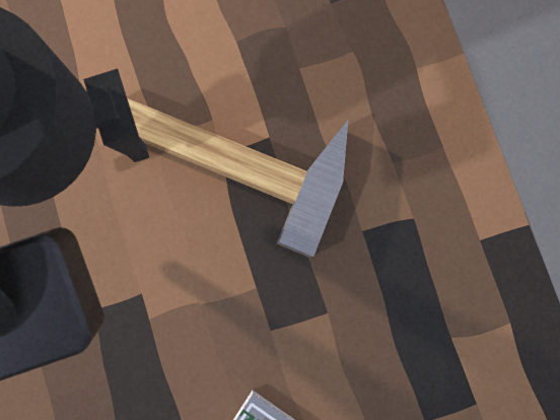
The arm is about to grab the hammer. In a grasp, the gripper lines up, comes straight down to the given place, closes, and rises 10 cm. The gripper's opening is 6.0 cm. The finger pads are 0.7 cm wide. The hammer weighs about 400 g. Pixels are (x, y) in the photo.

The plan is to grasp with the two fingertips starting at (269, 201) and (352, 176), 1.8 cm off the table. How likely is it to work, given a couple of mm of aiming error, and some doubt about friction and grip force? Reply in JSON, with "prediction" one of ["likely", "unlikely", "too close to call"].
{"prediction": "likely"}
